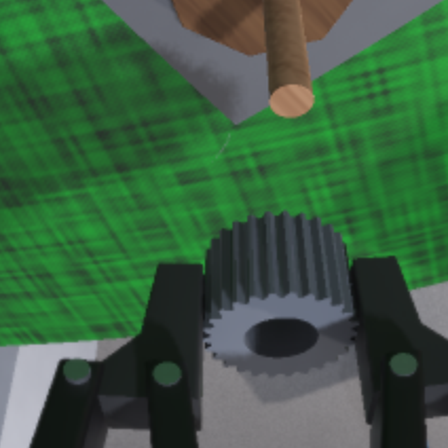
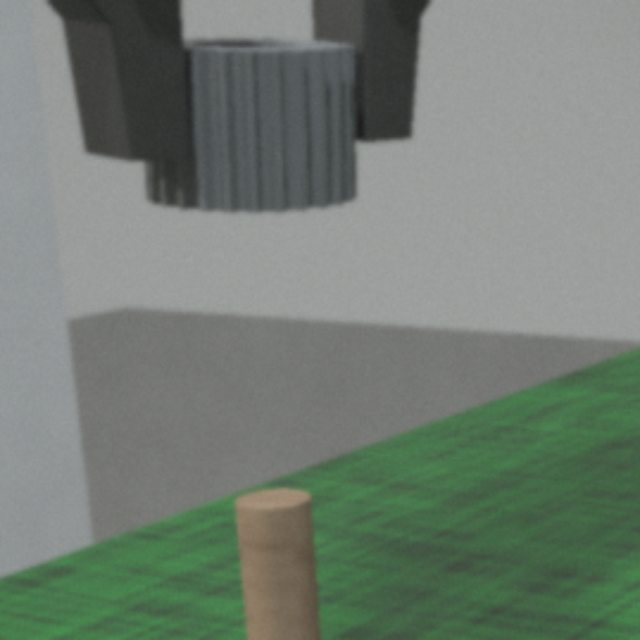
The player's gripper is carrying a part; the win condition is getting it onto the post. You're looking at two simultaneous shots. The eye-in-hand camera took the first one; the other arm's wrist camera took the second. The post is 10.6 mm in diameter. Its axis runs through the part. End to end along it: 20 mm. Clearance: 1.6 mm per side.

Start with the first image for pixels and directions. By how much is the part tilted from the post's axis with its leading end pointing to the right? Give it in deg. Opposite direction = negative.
0
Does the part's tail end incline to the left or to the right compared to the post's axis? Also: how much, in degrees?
0 degrees
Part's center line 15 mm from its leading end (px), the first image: (279, 315)
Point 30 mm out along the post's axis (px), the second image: (255, 287)
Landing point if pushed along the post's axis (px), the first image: (268, 123)
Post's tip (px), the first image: (291, 101)
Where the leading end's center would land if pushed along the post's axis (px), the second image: (275, 483)
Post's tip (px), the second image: (273, 498)
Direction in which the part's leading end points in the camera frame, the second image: [-0.02, 0.94, 0.35]
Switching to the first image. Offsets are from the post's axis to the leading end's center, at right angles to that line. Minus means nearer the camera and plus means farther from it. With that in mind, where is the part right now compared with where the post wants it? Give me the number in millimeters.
+7 mm
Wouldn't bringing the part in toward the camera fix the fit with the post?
Yes
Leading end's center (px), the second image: (252, 197)
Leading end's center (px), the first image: (276, 258)
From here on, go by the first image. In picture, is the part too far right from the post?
No
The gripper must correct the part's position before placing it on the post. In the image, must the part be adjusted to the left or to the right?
To the right
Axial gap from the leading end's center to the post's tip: 41 mm
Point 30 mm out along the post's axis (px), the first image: (301, 194)
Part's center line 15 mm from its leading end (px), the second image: (248, 86)
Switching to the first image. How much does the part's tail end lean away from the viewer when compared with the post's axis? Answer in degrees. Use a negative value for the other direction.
-4
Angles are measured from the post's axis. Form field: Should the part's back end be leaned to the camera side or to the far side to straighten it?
The back end should be leaned 4° to the far side.
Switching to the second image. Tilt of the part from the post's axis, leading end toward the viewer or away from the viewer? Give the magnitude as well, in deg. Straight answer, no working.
Away, 4 degrees
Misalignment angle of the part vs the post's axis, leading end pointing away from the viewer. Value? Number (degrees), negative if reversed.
4
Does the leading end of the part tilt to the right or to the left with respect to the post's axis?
Left
